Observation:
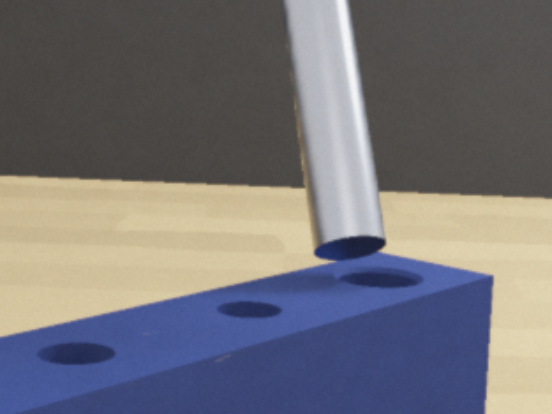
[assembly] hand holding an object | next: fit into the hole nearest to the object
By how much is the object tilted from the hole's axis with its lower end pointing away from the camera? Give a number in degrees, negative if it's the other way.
-30
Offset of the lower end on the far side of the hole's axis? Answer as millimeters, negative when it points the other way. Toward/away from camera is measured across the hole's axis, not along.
-4.2
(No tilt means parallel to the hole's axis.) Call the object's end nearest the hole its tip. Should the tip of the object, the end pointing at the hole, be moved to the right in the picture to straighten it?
No
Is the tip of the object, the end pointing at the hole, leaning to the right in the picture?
Yes
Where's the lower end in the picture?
(350, 248)
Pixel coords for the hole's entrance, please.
(378, 276)
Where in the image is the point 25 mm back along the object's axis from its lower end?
(334, 136)
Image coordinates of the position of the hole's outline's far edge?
(378, 268)
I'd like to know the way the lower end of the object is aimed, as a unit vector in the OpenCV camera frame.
[0.15, 0.87, -0.46]
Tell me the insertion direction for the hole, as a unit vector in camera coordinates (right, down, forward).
[-0.06, 1.00, 0.02]
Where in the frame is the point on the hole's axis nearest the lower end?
(380, 245)
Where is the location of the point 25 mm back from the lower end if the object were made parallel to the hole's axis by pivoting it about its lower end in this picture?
(357, 126)
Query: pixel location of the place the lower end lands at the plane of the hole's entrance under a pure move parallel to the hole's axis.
(348, 279)
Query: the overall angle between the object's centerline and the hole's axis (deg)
32
